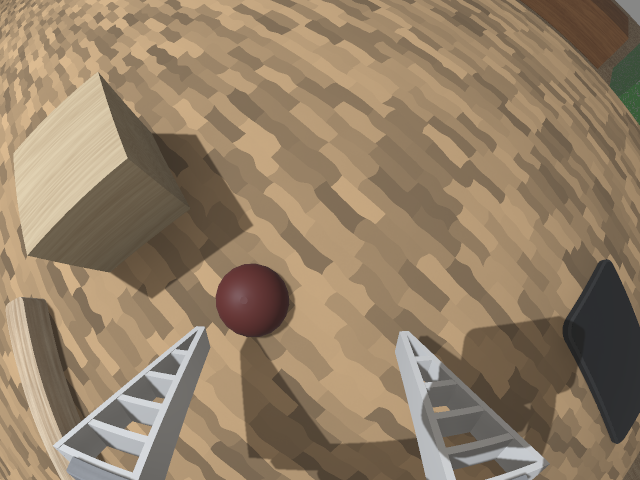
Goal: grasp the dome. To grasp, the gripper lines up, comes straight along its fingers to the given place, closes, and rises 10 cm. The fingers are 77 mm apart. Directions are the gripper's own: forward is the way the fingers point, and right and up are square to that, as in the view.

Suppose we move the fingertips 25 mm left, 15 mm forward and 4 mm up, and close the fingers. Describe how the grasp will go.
It slips out of the fingers as they lift.
